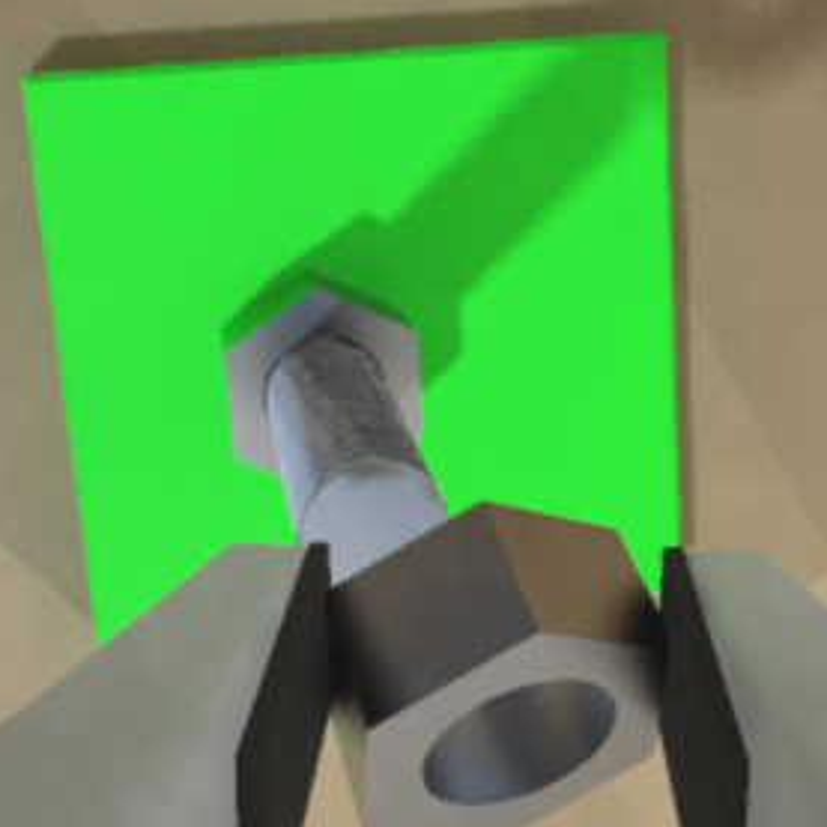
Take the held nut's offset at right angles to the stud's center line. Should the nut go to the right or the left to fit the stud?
It should go to the left.
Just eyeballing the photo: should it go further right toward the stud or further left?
It should go further left.
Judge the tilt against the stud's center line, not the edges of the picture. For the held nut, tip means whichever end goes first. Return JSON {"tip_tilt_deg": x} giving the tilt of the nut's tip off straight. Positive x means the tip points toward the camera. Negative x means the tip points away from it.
{"tip_tilt_deg": 29}
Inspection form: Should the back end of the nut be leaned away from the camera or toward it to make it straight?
The back end should be leaned 29° toward the camera.
